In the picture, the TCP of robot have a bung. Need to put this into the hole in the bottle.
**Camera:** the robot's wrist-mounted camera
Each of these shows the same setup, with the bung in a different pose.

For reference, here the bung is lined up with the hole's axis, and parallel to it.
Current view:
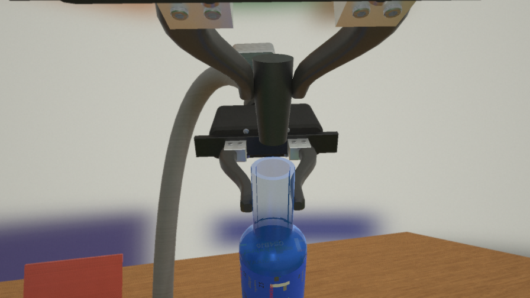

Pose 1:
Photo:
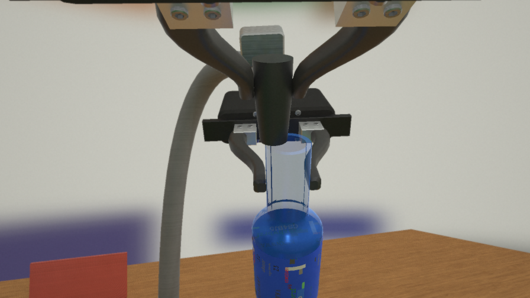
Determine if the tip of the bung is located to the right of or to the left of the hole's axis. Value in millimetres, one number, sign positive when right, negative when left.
-8

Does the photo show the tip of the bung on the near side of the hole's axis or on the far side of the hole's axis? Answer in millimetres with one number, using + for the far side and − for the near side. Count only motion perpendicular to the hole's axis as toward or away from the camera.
1

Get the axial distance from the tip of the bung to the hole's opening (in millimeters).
1 mm

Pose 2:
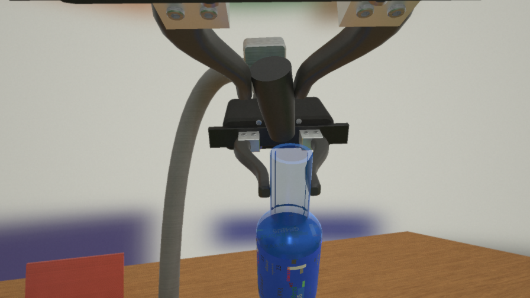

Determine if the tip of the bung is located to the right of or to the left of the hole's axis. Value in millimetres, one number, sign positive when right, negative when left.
-5

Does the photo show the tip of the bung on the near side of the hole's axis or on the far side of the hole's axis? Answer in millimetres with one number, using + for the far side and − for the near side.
-1

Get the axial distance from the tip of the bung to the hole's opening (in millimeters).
13 mm

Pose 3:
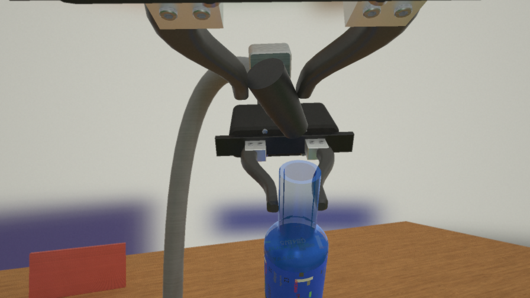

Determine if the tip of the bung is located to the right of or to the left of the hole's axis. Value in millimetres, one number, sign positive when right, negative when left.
-4

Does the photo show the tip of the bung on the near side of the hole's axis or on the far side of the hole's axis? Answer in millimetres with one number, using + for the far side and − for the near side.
3

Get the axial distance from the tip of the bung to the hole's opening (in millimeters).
26 mm

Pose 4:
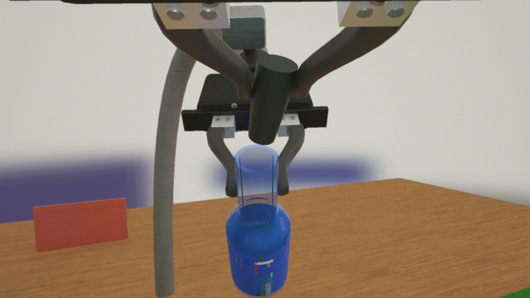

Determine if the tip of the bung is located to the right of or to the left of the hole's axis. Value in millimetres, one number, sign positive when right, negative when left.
3

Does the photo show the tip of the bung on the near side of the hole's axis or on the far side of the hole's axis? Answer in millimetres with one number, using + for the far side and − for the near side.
3

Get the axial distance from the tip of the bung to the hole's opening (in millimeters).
12 mm

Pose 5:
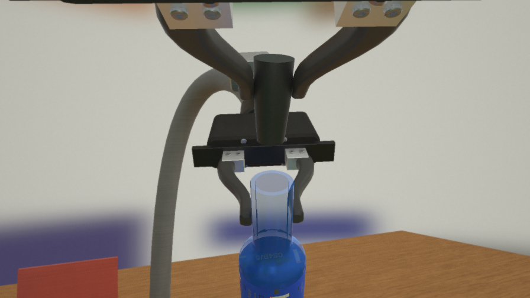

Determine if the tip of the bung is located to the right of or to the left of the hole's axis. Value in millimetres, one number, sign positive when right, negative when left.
-1

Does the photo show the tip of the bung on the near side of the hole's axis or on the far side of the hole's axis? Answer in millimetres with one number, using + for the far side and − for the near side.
2

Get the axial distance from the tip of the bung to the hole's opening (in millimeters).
25 mm

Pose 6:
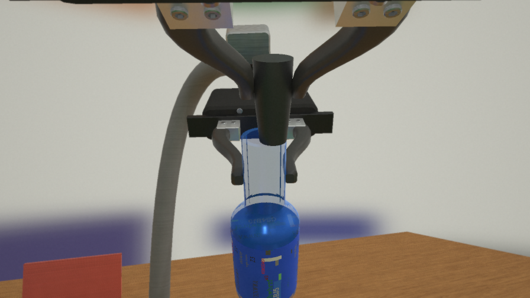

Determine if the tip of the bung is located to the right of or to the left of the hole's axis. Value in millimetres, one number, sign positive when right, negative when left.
5

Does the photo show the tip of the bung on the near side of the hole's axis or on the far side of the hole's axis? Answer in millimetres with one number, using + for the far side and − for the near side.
-4

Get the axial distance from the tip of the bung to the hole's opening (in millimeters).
0 mm

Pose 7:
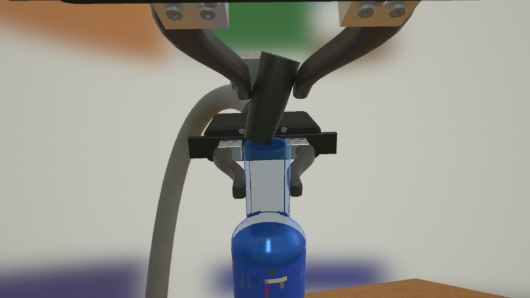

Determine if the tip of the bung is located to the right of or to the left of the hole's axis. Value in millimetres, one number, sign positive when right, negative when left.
-5

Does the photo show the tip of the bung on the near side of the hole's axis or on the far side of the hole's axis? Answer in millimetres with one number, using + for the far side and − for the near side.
-1

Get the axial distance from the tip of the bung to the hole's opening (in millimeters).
3 mm
